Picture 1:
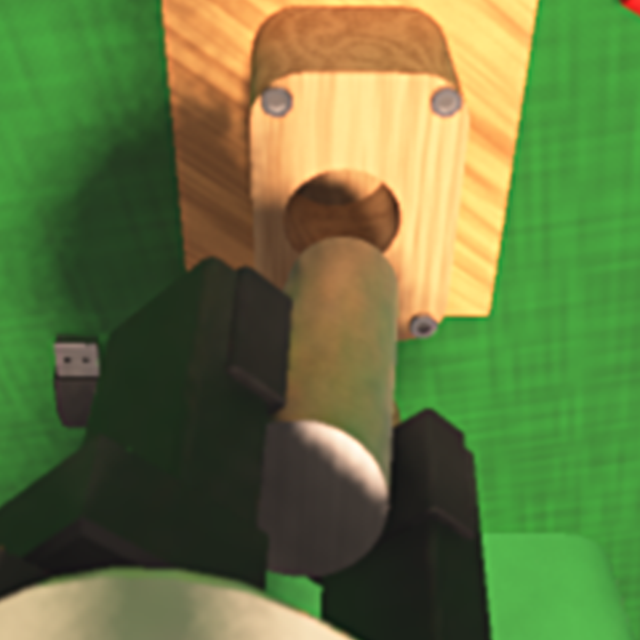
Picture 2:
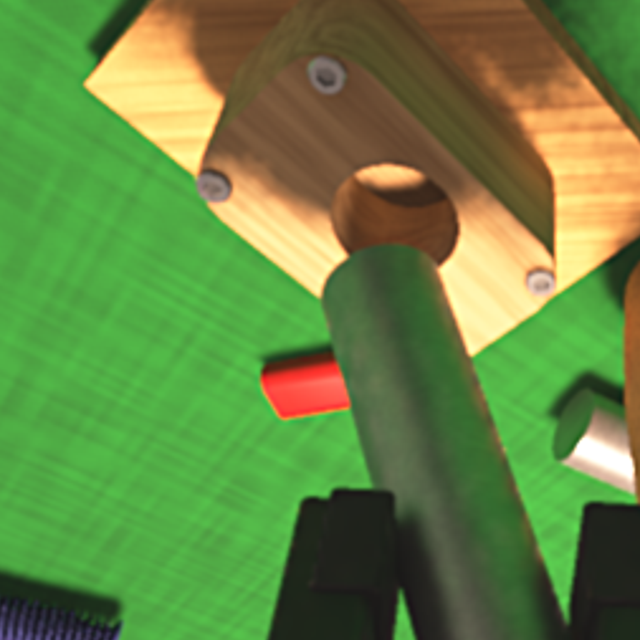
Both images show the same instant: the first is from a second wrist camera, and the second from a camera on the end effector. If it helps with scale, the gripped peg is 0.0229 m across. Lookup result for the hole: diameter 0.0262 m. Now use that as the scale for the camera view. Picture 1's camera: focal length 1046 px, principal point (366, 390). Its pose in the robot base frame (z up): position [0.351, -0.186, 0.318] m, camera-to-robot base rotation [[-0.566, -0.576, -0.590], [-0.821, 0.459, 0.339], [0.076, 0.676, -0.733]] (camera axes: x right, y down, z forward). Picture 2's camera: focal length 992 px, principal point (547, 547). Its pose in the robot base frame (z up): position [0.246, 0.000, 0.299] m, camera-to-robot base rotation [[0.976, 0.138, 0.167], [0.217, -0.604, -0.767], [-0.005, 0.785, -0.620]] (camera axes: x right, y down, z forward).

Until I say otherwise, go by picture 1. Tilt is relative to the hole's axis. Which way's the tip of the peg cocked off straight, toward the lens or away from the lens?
Away
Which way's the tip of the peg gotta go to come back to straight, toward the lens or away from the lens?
Toward
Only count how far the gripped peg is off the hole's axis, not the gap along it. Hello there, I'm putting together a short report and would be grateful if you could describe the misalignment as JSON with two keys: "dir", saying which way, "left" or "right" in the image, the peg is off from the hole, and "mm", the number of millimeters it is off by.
{"dir": "left", "mm": 1.4}
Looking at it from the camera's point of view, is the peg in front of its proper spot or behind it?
behind
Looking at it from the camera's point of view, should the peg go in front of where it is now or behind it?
front
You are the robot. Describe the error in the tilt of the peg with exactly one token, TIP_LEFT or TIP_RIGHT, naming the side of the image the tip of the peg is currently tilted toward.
TIP_RIGHT
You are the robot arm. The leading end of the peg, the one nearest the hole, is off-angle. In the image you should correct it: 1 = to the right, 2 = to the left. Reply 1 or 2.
2
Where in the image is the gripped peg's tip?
(343, 291)
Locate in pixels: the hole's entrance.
(342, 220)
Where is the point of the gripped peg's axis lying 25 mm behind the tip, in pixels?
(334, 334)
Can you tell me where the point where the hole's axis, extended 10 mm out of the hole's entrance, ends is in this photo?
(345, 247)
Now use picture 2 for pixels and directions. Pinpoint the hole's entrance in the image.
(395, 225)
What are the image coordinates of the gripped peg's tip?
(382, 291)
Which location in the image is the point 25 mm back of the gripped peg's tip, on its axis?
(415, 395)
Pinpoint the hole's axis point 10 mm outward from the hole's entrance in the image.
(390, 255)
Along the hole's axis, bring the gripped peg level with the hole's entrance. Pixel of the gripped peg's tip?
(394, 217)
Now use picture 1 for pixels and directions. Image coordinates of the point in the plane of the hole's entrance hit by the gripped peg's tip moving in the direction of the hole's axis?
(336, 226)
